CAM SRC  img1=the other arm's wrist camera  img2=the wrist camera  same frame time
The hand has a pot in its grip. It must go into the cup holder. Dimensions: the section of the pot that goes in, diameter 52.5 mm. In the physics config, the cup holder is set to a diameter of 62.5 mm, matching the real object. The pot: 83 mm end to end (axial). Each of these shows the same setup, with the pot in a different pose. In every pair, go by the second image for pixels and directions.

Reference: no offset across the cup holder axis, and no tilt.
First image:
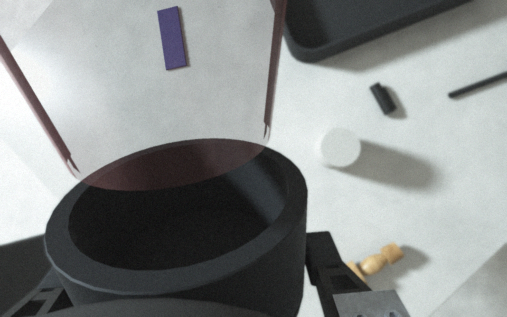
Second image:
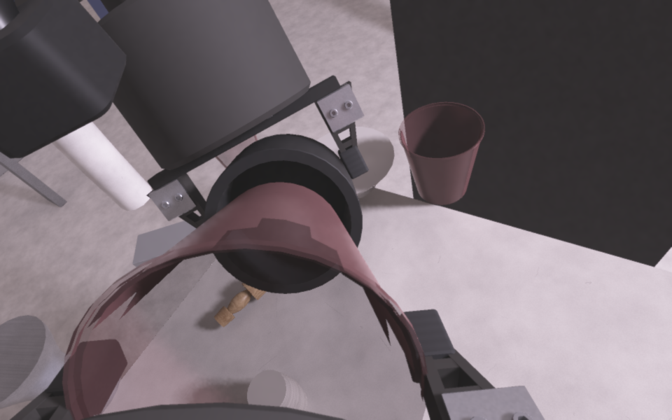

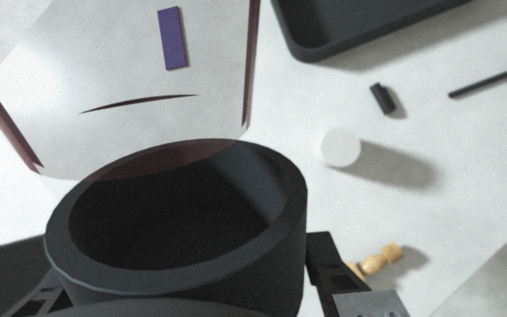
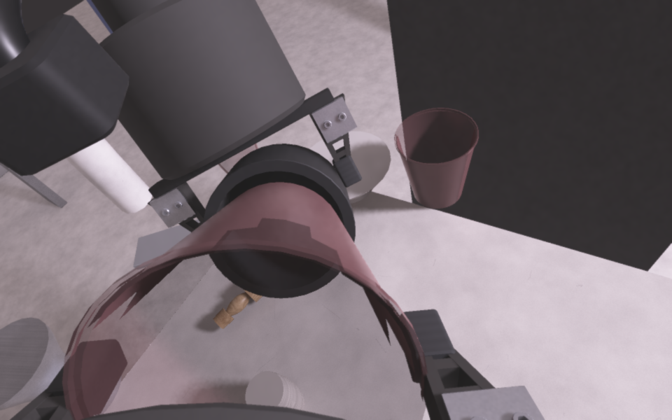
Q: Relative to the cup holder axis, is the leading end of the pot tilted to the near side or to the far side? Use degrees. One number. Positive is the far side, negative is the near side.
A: 0
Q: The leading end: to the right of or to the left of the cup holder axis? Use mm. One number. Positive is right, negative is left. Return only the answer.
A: 1
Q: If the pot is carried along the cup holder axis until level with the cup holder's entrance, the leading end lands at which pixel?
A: (285, 222)

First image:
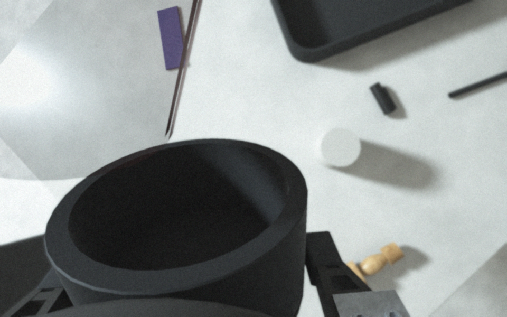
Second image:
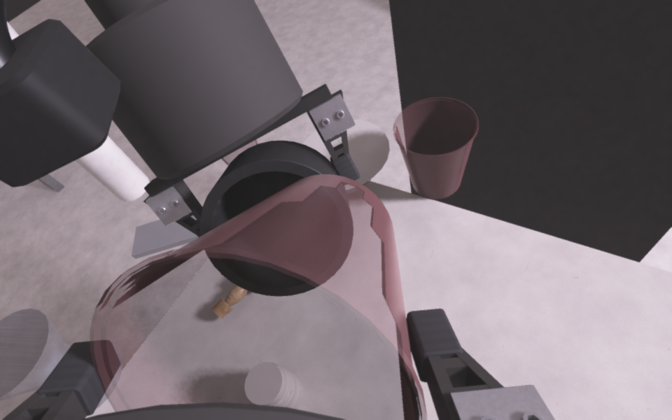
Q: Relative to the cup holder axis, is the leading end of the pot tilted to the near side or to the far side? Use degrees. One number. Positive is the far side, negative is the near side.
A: -2
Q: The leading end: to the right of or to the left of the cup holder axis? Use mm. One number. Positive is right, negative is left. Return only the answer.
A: 24
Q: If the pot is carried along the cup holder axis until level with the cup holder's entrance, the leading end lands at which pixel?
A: (328, 212)

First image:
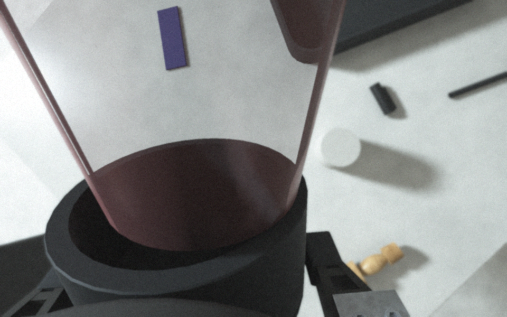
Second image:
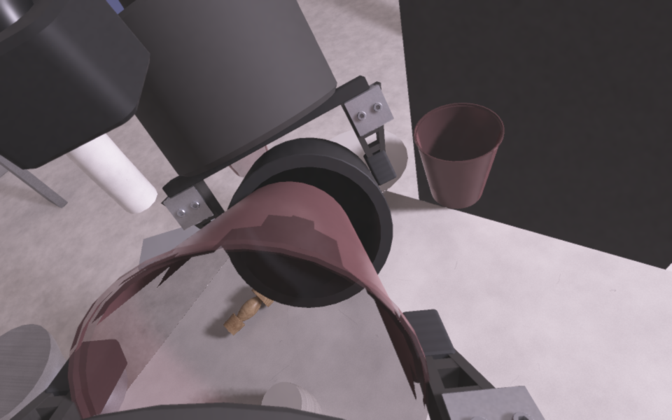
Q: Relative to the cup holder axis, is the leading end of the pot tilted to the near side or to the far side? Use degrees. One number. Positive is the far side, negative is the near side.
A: 0
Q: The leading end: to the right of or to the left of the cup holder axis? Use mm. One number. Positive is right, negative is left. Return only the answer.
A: -8
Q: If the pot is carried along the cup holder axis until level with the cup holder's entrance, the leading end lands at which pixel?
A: (291, 237)

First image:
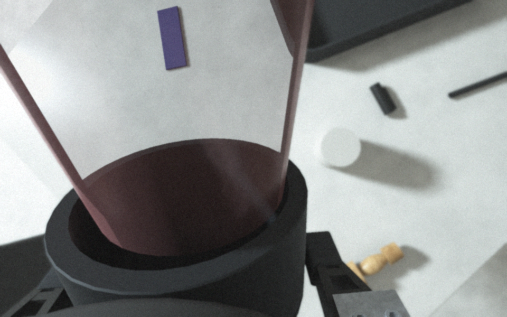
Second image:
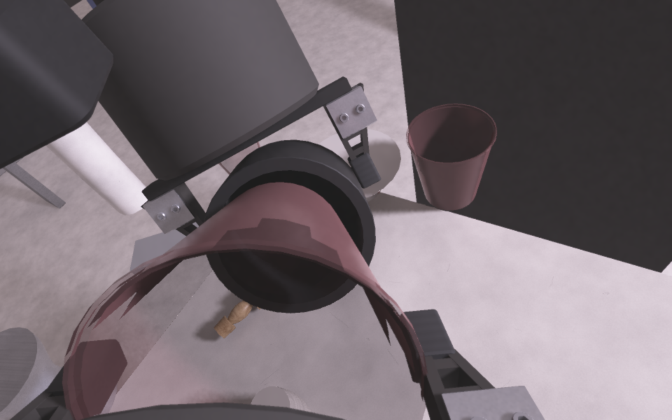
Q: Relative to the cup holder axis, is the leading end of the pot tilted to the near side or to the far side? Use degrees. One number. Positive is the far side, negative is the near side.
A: 0
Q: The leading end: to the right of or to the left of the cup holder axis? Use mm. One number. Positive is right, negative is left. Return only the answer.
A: -4
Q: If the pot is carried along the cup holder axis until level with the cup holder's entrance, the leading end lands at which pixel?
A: (281, 241)
